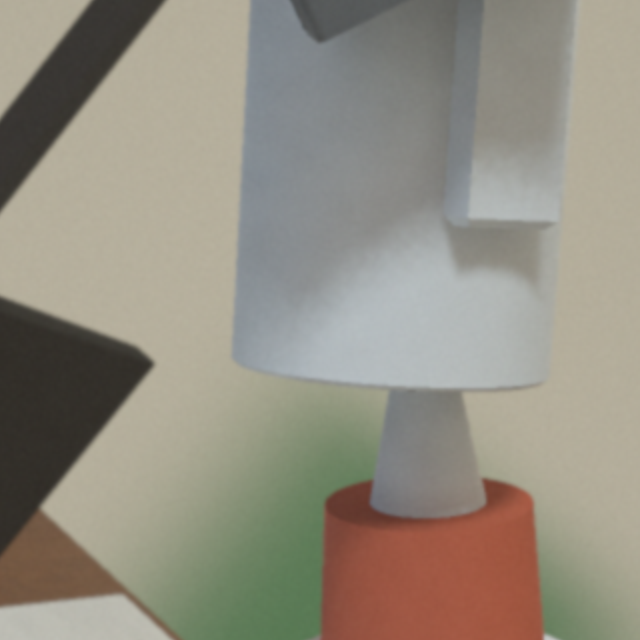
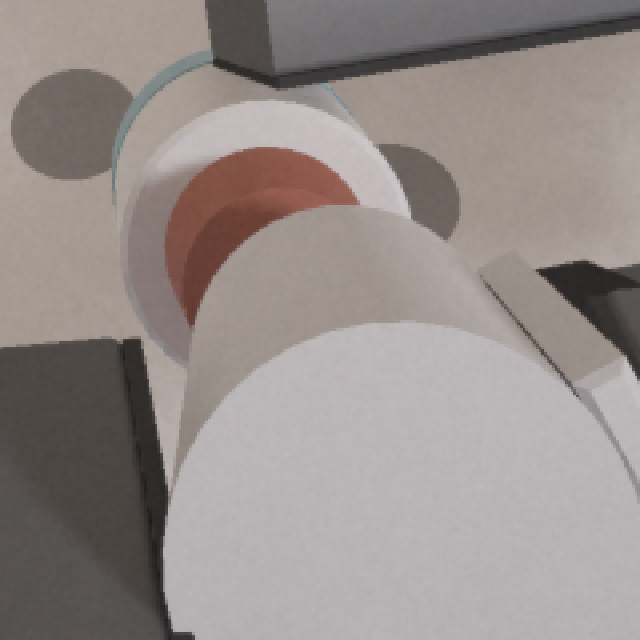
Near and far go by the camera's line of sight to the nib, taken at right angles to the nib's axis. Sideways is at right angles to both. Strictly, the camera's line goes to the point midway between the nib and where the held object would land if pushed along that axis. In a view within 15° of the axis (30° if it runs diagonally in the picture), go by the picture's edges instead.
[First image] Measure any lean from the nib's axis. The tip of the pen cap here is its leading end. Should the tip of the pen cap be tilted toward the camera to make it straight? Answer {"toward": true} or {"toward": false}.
{"toward": false}
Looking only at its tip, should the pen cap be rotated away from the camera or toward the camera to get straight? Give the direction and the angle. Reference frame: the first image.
Away from the camera, 4°
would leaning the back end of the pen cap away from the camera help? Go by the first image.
no
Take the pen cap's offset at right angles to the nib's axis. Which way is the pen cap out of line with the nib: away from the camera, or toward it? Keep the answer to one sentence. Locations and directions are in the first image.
It is out of line toward the camera.
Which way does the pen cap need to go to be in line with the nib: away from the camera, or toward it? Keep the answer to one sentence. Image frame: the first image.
It needs to go away from the camera.
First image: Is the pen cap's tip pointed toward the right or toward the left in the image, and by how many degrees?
Toward the left, 5°
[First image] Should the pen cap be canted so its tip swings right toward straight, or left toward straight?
Right
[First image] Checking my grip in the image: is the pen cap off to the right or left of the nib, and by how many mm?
Left, 2.3 mm
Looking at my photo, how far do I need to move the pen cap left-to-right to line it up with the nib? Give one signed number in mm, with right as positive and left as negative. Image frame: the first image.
+2.3 mm
